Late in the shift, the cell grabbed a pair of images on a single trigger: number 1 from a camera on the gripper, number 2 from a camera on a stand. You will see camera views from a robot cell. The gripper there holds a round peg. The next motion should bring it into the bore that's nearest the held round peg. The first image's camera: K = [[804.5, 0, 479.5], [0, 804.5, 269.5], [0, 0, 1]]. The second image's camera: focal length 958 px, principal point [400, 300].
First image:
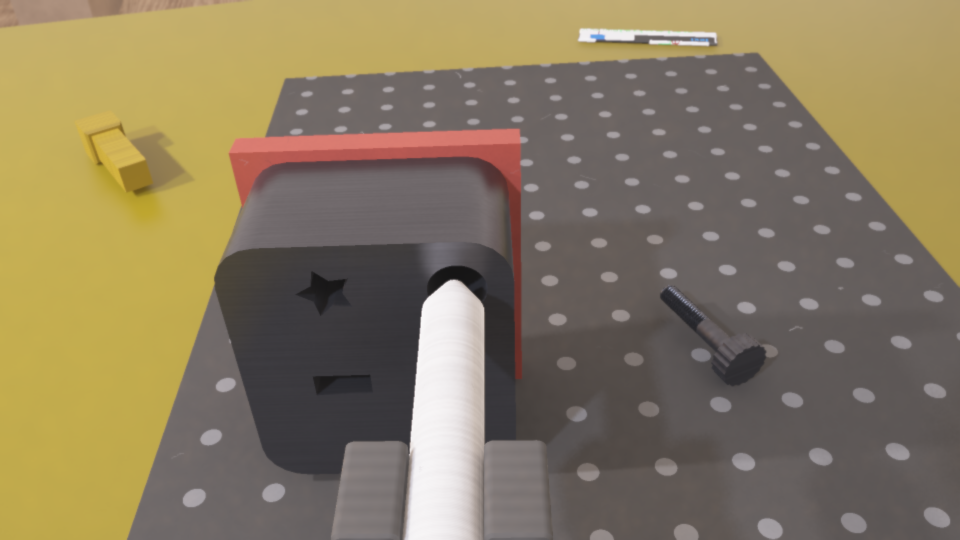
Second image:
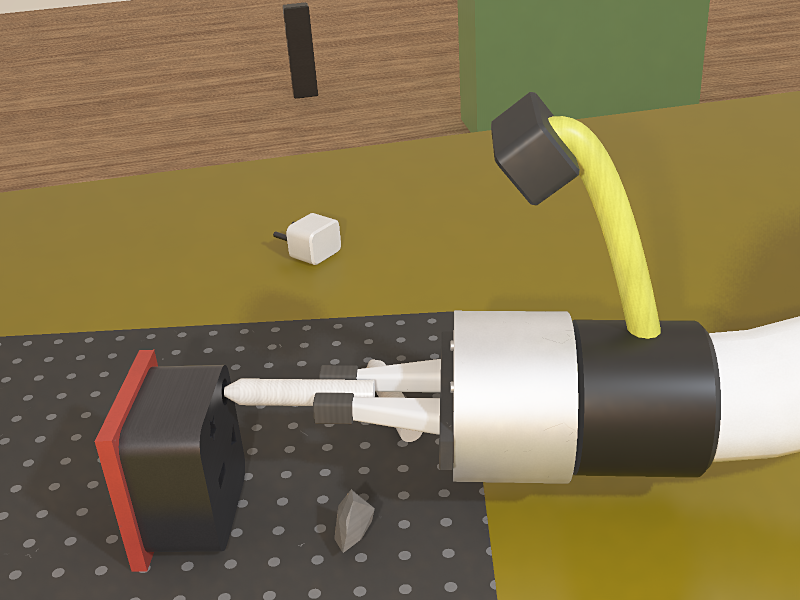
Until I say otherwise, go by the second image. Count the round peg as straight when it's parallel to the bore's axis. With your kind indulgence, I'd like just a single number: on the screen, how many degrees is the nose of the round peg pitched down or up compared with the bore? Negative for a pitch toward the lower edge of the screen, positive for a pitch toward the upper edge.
+2°
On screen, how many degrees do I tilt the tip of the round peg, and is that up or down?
2°, down
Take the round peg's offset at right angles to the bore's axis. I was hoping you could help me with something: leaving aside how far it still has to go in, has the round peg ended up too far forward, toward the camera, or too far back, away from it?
forward
